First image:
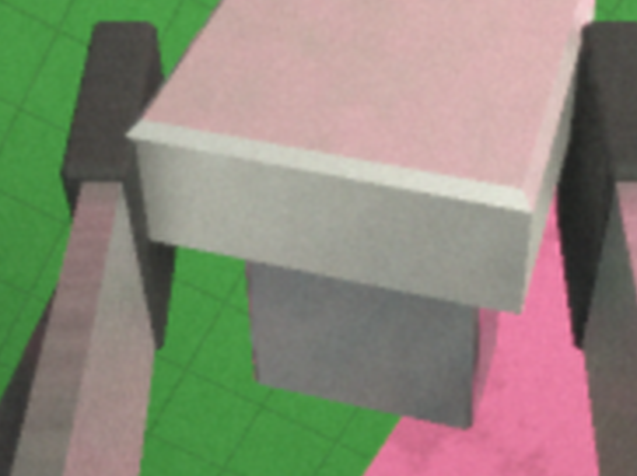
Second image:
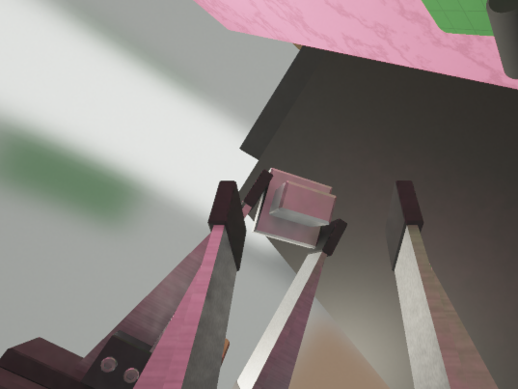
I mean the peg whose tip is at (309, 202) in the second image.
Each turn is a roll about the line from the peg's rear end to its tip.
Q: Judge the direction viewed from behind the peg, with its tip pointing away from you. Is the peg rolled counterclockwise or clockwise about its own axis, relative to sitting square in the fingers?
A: Clockwise
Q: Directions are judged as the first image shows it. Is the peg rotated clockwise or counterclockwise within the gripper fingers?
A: Clockwise
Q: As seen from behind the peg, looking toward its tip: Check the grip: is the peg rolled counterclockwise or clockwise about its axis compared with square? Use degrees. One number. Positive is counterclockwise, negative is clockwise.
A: -16.0
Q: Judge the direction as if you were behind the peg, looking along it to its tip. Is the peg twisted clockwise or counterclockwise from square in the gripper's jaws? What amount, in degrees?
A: Clockwise, 16.0°
